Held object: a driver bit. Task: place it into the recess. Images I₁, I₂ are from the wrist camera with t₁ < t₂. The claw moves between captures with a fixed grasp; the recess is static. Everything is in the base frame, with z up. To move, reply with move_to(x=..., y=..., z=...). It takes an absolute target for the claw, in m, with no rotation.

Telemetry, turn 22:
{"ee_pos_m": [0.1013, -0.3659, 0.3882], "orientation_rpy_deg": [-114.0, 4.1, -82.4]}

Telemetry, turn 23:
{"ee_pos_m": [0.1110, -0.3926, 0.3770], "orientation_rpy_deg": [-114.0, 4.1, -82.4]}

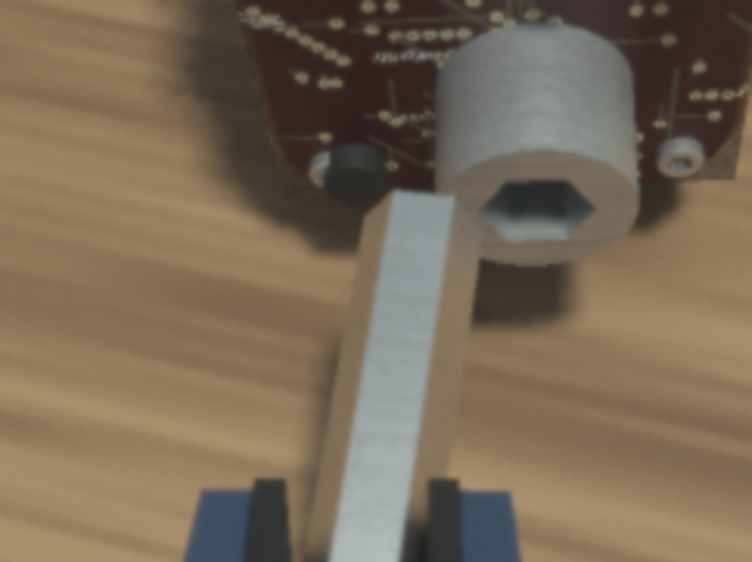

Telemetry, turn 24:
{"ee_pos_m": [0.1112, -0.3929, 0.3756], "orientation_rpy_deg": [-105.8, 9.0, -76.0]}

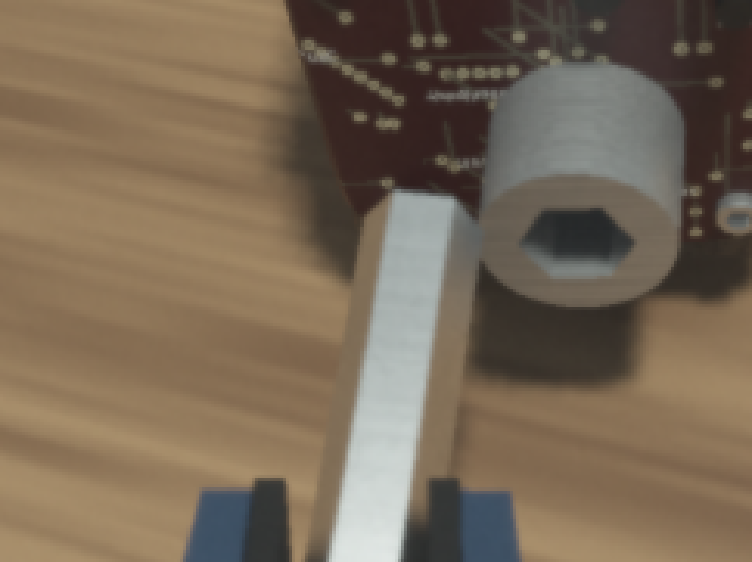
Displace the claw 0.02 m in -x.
move_to(x=0.0912, y=-0.3929, z=0.3756)
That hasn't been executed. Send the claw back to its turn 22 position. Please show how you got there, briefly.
Now at [0.1112, -0.3929, 0.3756]
Move by [-0.0099, 0.0270, 0.0126]
x: 0.1112 - 0.0099 = 0.1013
y: -0.3929 + 0.0270 = -0.3659
z: 0.3756 + 0.0126 = 0.3882
Answer: move_to(x=0.1013, y=-0.3659, z=0.3882)
